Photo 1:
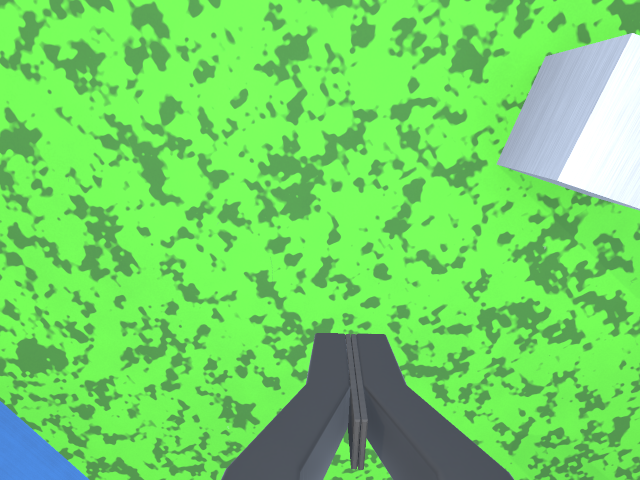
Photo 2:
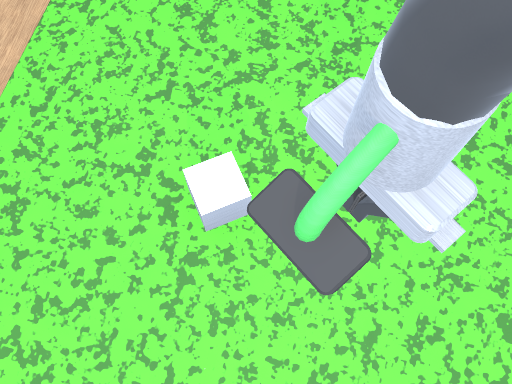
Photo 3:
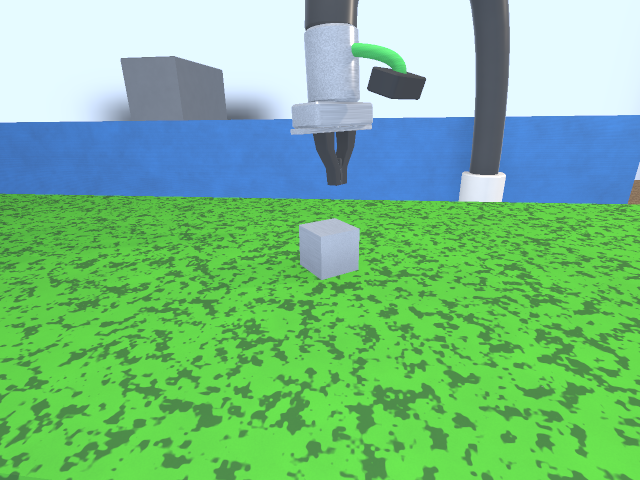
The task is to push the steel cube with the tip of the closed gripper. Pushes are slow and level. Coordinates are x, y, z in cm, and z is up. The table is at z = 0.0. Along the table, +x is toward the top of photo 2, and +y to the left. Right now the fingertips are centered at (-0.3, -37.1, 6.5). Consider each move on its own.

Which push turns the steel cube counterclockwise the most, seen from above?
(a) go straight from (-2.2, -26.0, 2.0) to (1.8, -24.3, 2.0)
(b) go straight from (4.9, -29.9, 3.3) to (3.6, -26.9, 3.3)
(b)

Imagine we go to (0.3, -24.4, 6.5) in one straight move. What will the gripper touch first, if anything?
Nothing

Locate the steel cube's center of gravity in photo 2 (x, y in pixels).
(218, 192)
